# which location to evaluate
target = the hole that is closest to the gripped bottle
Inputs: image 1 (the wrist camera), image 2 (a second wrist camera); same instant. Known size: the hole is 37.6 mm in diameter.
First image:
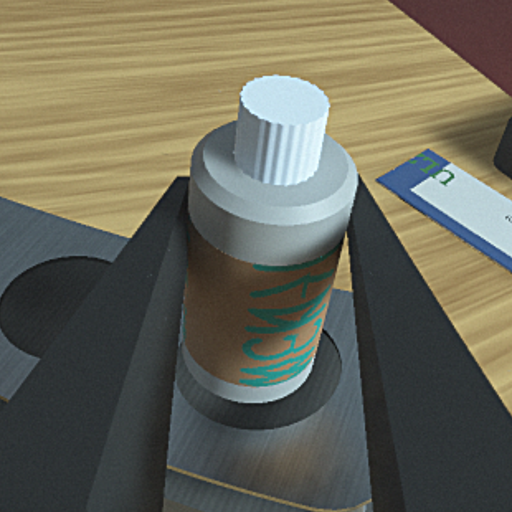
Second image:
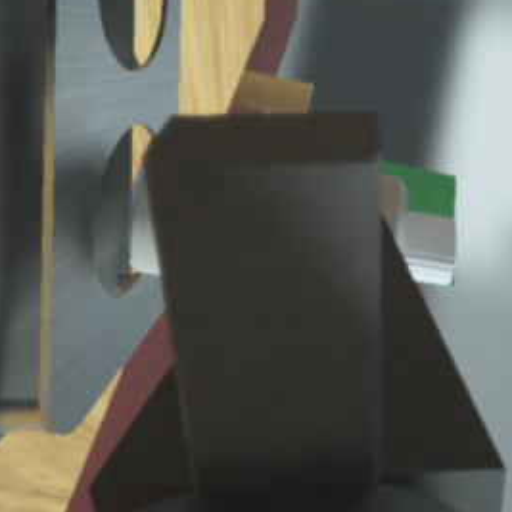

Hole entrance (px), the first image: [257, 363]
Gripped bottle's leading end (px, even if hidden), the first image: [247, 354]
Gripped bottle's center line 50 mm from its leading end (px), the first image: [271, 188]
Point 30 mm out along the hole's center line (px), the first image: [252, 270]
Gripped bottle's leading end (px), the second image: [153, 203]
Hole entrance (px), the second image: [133, 205]
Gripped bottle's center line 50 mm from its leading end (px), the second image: [368, 237]
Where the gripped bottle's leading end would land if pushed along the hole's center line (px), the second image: [130, 202]
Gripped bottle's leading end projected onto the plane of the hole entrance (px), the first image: [248, 368]

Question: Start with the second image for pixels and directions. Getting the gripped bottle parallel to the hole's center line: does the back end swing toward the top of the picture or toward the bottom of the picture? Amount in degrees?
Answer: Up, 8 degrees

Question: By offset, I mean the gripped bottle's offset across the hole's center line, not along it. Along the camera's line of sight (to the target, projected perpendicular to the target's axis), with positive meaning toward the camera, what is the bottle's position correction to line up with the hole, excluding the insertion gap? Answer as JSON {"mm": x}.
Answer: {"mm": -2.4}

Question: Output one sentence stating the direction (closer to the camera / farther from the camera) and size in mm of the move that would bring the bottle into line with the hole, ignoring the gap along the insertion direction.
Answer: Move it 2.4 mm farther from the camera.
